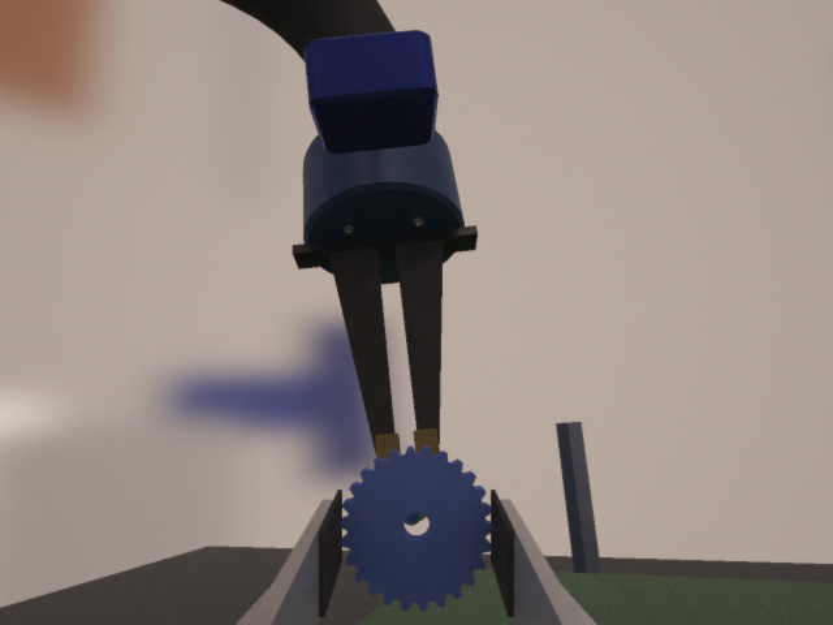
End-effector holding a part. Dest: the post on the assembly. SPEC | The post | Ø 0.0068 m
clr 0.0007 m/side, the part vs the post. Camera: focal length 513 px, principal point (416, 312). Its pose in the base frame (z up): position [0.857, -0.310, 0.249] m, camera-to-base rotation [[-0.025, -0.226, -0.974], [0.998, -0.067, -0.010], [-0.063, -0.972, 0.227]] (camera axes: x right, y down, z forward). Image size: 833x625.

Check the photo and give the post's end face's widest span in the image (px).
14 px
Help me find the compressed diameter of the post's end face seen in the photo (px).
13 px
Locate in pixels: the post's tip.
(411, 515)
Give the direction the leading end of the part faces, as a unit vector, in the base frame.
[-1.00, -0.02, 0.02]
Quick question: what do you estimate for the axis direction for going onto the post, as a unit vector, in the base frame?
[-1.00, 0.00, -0.08]
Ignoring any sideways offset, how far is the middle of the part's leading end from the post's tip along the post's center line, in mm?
Unclear from nearly end-on: about 0 to 14 mm. A look from the side would help.
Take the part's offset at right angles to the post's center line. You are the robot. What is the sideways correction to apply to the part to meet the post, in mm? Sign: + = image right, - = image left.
-2 mm
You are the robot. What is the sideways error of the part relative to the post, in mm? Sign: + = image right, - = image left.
+2 mm
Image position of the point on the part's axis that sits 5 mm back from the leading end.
(416, 524)
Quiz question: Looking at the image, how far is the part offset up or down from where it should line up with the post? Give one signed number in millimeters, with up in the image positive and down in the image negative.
-1 mm
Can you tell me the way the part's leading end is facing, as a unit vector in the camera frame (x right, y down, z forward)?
[0.00, 0.21, 0.98]
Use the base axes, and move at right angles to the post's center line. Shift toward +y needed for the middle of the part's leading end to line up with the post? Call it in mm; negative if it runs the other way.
-2
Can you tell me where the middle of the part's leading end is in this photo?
(416, 521)
